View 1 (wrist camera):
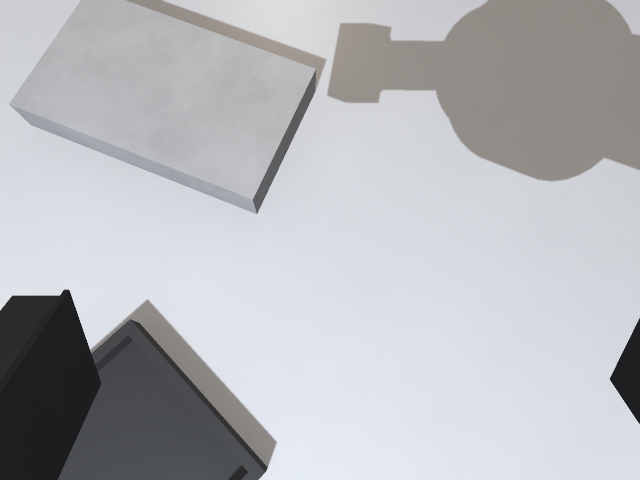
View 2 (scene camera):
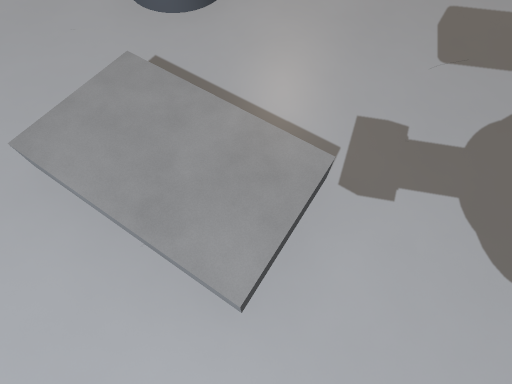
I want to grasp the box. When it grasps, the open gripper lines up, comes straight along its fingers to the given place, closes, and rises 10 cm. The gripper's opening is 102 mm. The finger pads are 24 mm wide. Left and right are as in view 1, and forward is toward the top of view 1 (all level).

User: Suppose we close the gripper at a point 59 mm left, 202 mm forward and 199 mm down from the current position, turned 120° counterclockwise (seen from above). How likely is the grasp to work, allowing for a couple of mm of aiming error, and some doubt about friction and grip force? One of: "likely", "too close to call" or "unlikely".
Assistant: unlikely
